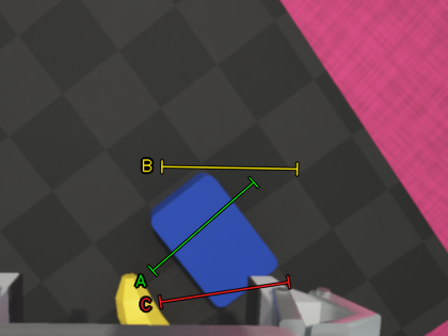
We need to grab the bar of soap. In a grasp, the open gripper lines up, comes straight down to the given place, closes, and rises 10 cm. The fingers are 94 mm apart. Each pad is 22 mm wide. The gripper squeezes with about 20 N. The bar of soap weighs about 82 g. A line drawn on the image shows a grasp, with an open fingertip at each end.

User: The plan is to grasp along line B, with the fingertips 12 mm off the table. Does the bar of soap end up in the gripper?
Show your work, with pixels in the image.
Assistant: Open fingertips: (162, 166) and (297, 169)
Way in: clear.
The fingers overlap it by 12 mm from their tips.
They meet a corner or a slope.
That's too steep for friction to hold.
Answer: No.
